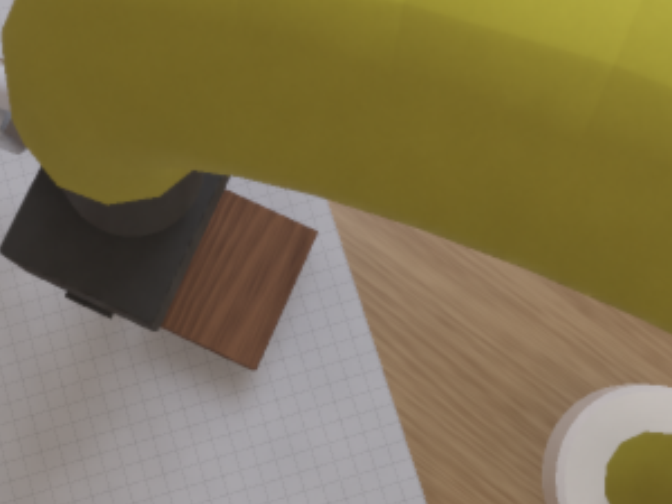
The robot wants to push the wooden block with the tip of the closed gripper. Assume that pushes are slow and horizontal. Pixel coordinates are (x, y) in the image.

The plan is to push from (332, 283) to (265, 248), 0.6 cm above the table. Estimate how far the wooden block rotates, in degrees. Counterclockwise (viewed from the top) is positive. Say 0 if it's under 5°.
24
